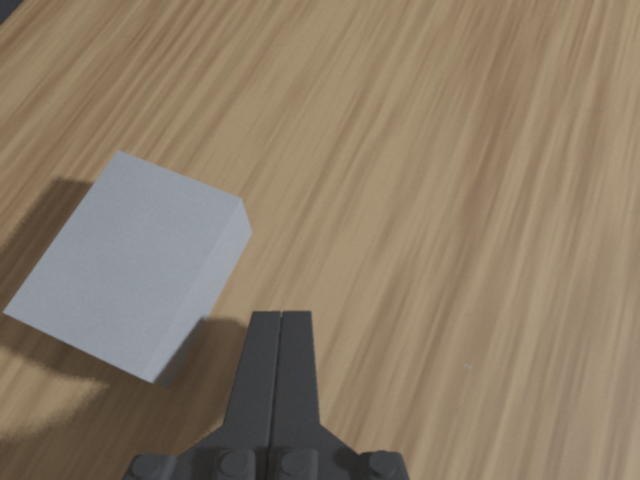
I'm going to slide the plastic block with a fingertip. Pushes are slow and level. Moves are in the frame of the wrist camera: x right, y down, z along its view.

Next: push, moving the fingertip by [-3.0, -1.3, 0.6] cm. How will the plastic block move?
It slides along with almost no turn.

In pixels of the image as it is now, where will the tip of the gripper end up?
[175, 281]

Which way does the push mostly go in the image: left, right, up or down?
left

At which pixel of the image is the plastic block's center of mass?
[142, 267]
